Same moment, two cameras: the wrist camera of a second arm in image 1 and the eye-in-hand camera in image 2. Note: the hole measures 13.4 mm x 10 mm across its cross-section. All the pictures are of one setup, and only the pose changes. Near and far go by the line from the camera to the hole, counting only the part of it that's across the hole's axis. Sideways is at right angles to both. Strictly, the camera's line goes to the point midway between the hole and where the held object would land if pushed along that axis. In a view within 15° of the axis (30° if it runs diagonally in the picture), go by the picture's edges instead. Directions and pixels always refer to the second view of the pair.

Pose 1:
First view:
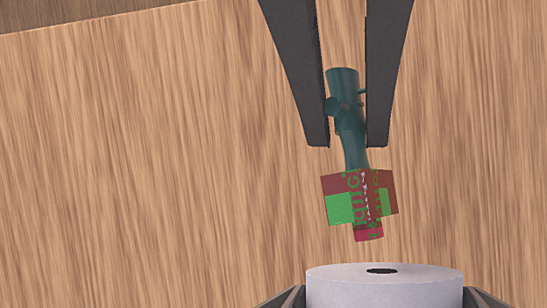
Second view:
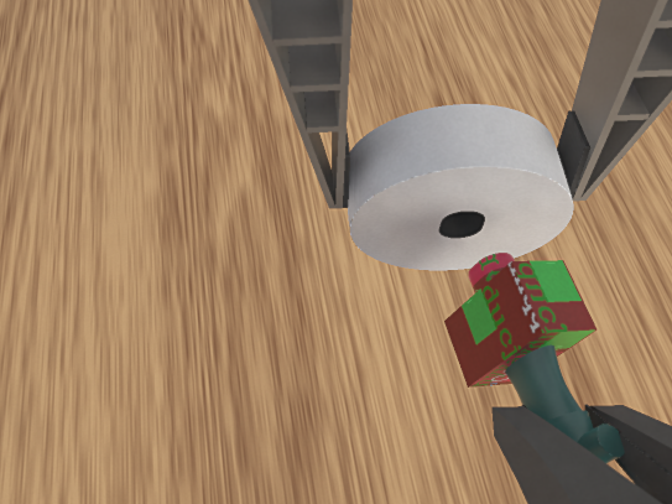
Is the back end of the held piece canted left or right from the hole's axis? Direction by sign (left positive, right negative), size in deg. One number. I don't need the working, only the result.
-10
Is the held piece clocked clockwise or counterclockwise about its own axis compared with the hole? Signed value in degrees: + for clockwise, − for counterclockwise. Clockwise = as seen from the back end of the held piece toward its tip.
21
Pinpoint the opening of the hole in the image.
x=461, y=225

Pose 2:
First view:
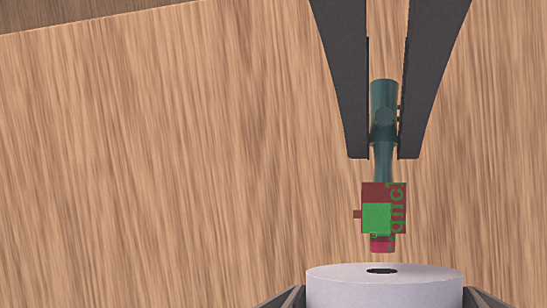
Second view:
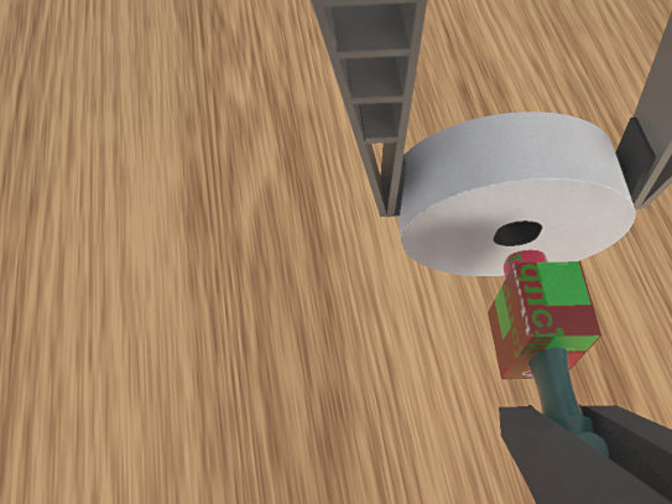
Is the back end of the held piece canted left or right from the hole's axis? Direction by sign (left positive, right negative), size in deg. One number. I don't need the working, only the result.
0
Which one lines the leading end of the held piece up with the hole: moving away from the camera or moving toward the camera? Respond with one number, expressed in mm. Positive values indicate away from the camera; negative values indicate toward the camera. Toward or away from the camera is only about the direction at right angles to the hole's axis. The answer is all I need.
0
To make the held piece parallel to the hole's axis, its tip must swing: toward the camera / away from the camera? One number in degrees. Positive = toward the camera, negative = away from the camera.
0
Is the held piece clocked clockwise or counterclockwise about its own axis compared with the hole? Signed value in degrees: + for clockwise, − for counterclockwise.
0
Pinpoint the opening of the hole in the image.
x=517, y=233

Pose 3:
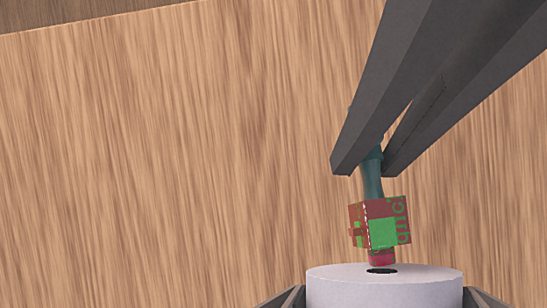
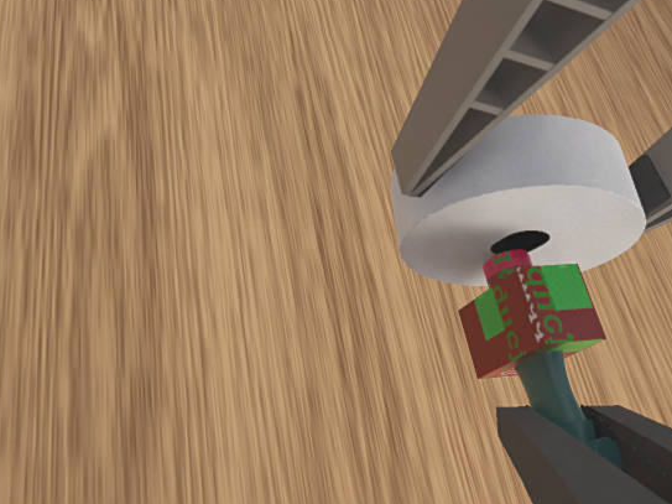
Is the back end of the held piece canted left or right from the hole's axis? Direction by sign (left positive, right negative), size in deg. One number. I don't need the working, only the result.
-5
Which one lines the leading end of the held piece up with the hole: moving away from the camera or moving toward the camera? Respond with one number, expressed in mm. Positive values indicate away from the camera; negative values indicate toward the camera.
-3
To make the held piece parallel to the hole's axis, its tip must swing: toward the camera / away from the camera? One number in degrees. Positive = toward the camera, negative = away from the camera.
-6
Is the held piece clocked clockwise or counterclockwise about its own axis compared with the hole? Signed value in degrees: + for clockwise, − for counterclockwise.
-13
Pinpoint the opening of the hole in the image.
x=519, y=243

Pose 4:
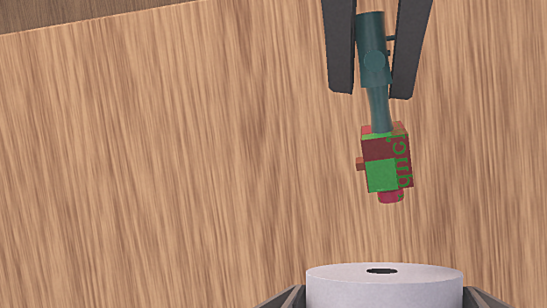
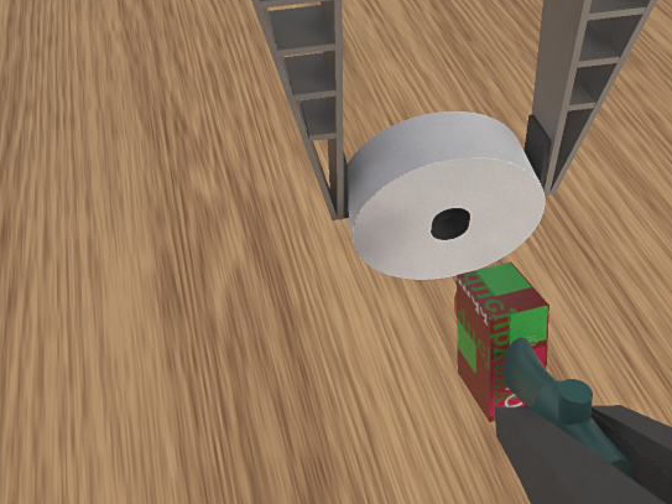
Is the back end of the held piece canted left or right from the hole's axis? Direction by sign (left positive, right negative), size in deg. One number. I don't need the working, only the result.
-13
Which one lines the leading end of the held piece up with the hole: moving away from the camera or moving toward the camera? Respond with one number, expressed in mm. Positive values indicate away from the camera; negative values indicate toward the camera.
3
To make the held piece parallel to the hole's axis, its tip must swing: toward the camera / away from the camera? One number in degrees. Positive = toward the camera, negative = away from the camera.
15
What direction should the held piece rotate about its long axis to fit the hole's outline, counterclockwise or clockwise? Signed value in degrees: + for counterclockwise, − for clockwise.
0
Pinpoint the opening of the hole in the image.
x=450, y=224
